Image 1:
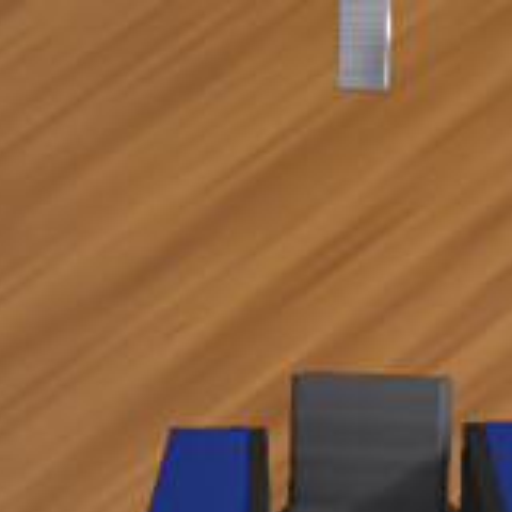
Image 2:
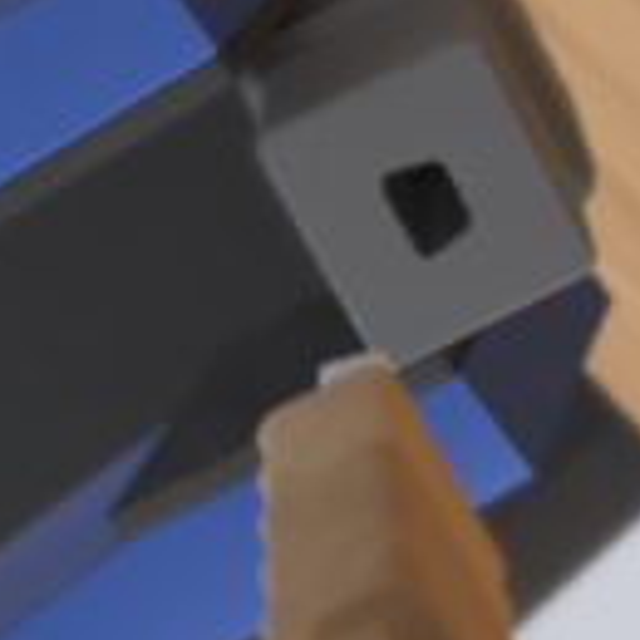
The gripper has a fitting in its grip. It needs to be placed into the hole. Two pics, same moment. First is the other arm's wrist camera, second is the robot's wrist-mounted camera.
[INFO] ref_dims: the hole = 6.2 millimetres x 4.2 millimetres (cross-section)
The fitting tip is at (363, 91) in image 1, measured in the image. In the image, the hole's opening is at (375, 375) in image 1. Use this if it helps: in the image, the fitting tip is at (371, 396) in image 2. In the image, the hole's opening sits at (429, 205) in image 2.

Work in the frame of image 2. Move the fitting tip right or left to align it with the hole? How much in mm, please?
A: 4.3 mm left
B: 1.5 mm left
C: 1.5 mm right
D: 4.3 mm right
D
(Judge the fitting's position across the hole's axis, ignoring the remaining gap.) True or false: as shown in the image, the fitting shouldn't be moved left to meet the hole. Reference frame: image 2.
True
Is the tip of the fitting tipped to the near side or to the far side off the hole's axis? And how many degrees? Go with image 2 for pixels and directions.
0°
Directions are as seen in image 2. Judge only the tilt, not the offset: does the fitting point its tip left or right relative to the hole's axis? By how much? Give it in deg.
Left, 1°
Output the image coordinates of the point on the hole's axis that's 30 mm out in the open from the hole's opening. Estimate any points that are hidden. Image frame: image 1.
(384, 93)
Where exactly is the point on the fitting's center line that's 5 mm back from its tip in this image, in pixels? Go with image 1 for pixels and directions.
(364, 41)
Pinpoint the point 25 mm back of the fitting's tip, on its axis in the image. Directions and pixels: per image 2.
(394, 620)
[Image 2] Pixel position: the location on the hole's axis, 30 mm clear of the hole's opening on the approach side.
(454, 397)
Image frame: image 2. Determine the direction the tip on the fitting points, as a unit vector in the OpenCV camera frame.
[-0.07, -0.25, 0.97]
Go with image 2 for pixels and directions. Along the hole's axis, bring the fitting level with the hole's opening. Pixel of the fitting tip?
(359, 206)
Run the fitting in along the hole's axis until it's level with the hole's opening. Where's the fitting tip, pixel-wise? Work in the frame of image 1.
(354, 375)
